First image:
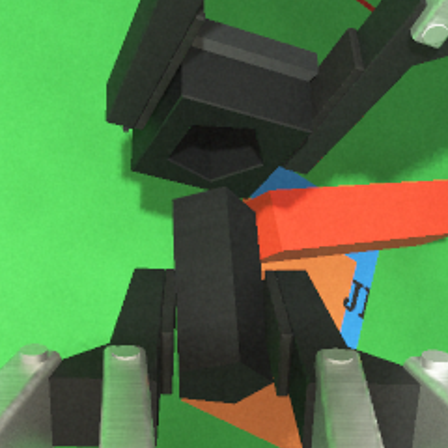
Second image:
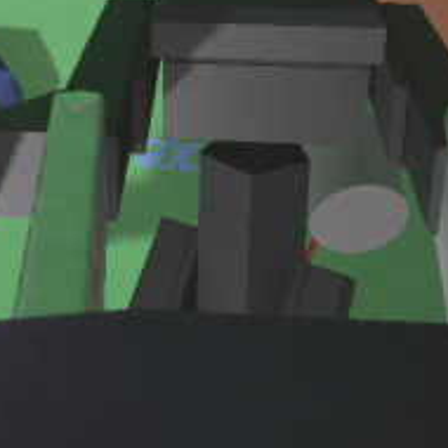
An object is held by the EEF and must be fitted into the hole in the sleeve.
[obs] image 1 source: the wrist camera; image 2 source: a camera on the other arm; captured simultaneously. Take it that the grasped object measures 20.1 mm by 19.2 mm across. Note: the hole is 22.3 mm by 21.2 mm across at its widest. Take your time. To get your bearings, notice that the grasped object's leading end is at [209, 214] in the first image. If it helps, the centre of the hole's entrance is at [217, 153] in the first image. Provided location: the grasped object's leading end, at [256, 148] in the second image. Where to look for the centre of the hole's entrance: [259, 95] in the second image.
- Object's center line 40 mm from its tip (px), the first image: [220, 369]
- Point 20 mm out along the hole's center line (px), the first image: [218, 227]
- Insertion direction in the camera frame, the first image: [0.04, -0.91, 0.42]
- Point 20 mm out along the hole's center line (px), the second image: [254, 190]
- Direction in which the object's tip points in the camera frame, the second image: [0.00, -0.93, -0.36]
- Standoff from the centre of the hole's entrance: 14.0 mm
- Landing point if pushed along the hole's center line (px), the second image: [259, 82]
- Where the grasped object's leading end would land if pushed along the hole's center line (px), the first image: [209, 163]
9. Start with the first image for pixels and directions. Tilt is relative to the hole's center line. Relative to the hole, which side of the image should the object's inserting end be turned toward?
Right
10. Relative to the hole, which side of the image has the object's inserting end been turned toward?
Left
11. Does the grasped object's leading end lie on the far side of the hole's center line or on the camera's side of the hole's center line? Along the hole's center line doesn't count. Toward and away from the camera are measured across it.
Far side
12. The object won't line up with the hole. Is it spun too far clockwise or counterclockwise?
It's spun 24° too far counterclockwise.
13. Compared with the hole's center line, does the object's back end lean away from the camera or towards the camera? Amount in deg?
Towards, 5°
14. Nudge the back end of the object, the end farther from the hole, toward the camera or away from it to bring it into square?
Away from it
